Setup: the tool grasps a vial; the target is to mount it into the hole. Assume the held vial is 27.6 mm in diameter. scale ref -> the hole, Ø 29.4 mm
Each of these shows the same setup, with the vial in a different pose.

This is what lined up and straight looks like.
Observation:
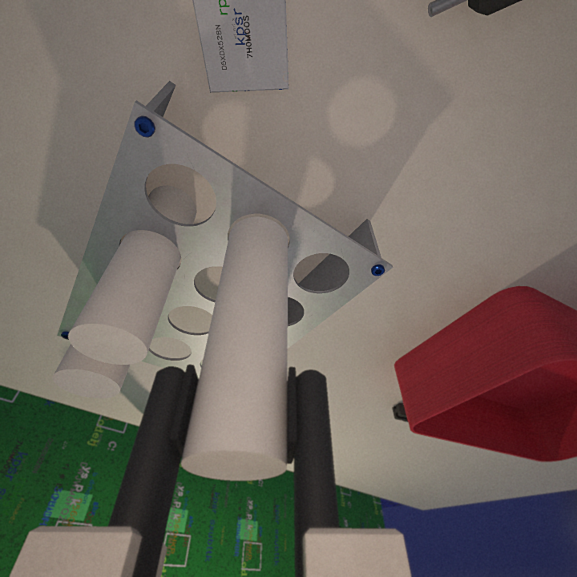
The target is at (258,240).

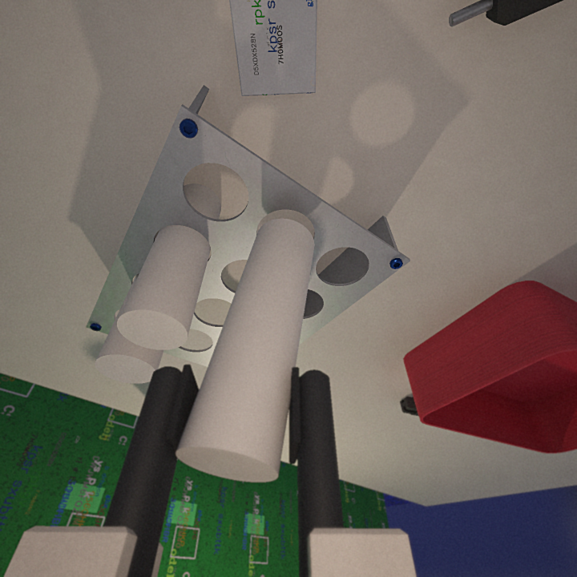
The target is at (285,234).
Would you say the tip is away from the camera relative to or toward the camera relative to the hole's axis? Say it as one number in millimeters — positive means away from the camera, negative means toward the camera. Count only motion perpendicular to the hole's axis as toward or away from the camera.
-3.7
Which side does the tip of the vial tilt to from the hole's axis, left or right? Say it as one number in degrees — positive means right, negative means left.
8.8
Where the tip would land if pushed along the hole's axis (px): (285,228)

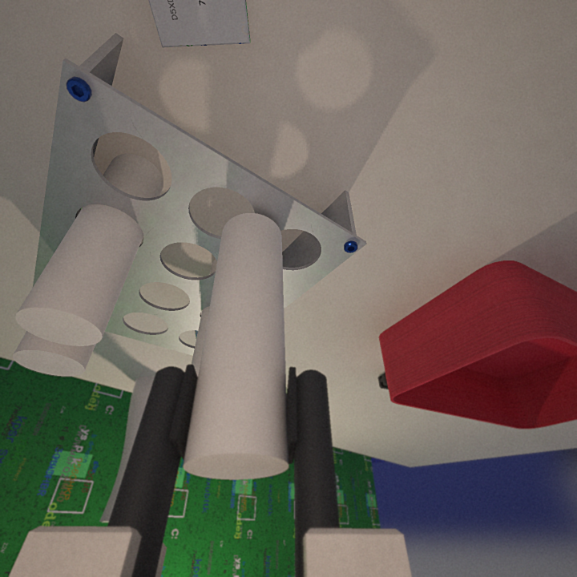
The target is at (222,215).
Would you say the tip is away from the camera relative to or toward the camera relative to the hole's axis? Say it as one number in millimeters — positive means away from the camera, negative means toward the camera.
7.2
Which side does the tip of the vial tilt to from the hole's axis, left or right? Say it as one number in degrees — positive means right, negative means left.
-1.2
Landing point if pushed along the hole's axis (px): (252,233)
